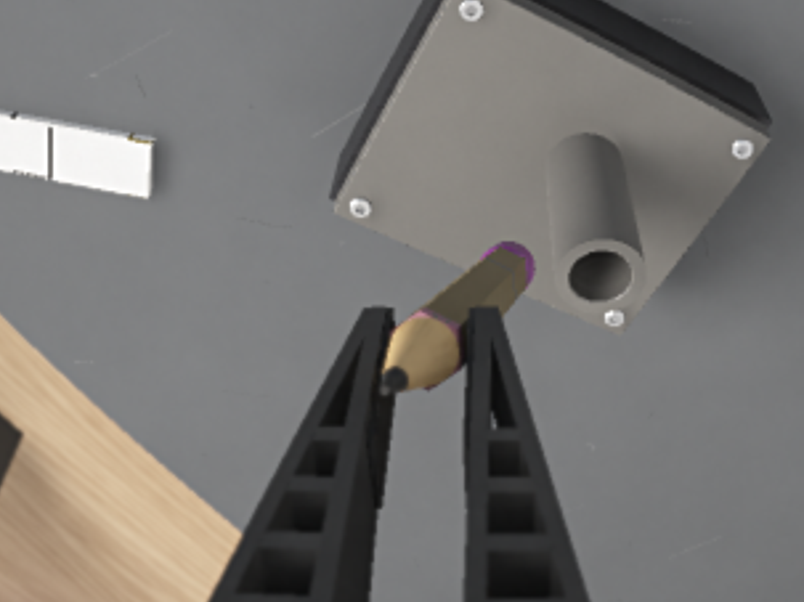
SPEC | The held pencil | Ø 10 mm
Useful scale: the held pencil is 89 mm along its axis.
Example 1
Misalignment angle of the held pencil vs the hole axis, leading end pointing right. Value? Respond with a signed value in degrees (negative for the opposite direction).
6
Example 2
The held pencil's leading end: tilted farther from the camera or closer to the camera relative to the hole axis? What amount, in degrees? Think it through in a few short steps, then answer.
Leading end at (509, 266)
50 mm back along its center line: (457, 318)
If it were straight, that would be at (515, 461)
The difference has a component of 119.1 px closer to the camera
At about 5.06 px/mm, that's 119.1 / 5.06 = 23.5 mm
Its back end leans asin(23.5 / 50) = 28° that way, so its leading end points farther from the camera
Answer: Farther, 28 degrees
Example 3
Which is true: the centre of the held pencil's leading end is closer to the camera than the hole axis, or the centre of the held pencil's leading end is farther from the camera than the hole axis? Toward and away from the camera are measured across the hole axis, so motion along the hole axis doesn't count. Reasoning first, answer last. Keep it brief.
Leading end at (509, 266), hole at (600, 277)
Gap along the axis ≈ 16.1 mm
Pushed straight in, it lands at (508, 219)
Its miss has a component of 66.1 px closer to the camera
Scale that way ≈ 3.99 px/mm
Offset = 66.1 / 3.99 = 16.6 mm
Answer: Closer
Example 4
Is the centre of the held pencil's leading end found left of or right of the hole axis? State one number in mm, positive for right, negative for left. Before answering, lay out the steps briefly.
Leading end at (509, 266), hole at (600, 277)
Gap along the axis ≈ 16.1 mm
Pushed straight in, it lands at (508, 219)
Its miss has a component of 86.8 px left
Scale that way ≈ 4.88 px/mm
Offset = 86.8 / 4.88 = 17.8 mm
Answer: -17.8
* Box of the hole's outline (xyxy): [569, 251, 632, 302]
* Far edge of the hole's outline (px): (602, 302)
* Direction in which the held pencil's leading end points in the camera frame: [0.13, -0.13, 0.98]
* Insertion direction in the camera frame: [-0.03, -0.57, 0.82]
